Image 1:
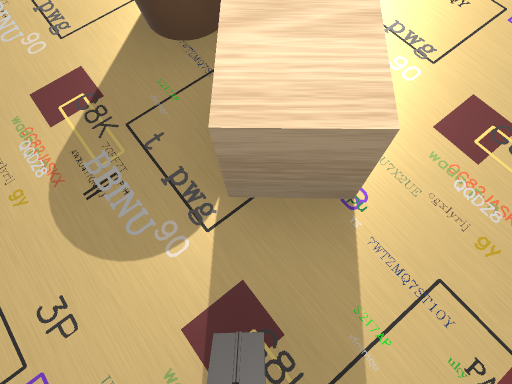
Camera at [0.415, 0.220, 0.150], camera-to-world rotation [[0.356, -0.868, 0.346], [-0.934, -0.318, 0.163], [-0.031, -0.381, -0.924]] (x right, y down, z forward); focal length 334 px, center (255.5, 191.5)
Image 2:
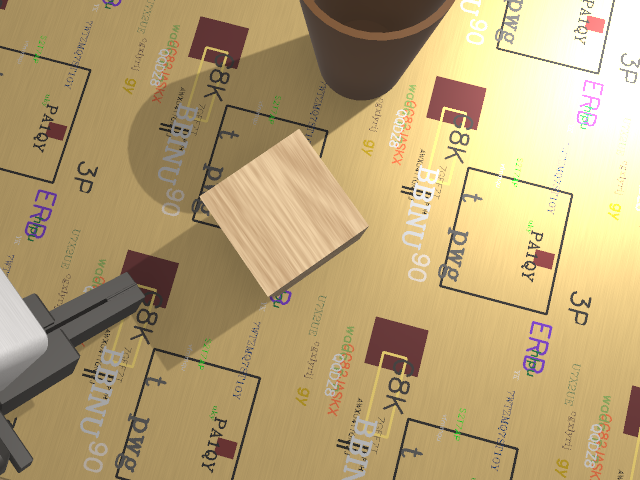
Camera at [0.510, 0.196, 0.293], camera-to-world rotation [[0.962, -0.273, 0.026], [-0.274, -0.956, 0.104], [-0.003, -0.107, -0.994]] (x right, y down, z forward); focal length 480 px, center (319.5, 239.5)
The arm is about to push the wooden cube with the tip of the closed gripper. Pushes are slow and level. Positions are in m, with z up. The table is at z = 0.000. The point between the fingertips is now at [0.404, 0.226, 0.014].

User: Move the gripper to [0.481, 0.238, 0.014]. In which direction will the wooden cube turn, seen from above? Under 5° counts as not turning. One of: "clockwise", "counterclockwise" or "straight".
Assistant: straight
